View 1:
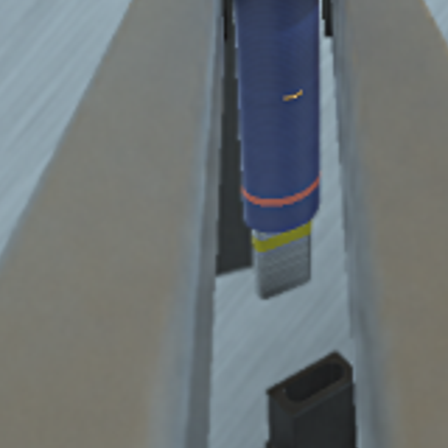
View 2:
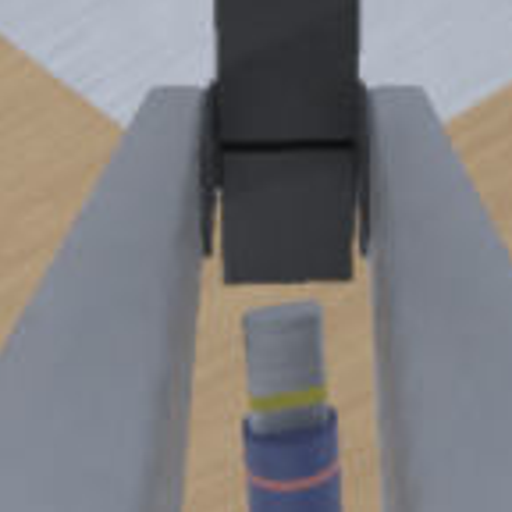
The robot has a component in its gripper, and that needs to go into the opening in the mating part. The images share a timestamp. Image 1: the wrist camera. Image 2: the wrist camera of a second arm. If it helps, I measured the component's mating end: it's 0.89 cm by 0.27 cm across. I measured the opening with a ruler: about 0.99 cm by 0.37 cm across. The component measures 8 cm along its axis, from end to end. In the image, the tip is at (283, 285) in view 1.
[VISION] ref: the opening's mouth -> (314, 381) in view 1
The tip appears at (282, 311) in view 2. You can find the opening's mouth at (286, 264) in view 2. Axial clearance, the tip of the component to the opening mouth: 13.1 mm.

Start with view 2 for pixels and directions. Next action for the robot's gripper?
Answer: Tilt the component's tail end 3 degrees left and 5 degrees to the far side, pivoting on its tip. Roll it 9 degrees counterclockwise, as seen from its tail end. Move the component 0.0074 m to the near side. Then slide it straight in.
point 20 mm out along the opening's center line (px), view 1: (312, 279)
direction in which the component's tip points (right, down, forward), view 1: [0.02, 0.81, 0.59]
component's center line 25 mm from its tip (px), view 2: (293, 483)
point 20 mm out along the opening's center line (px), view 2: (286, 406)
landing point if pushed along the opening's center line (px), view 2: (282, 217)
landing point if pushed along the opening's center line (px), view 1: (285, 350)

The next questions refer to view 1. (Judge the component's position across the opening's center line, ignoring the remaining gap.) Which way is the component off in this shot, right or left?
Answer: It's off to the left.

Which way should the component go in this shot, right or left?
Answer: It should go right.
